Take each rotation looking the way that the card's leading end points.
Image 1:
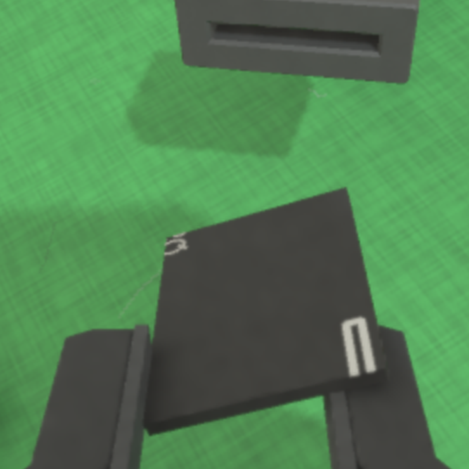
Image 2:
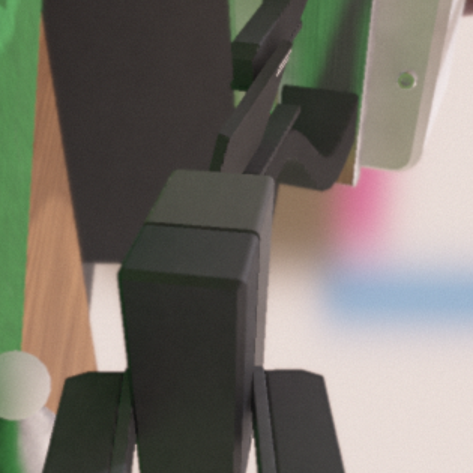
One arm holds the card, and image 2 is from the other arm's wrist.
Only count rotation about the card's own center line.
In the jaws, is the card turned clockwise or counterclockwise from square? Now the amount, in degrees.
17° counterclockwise
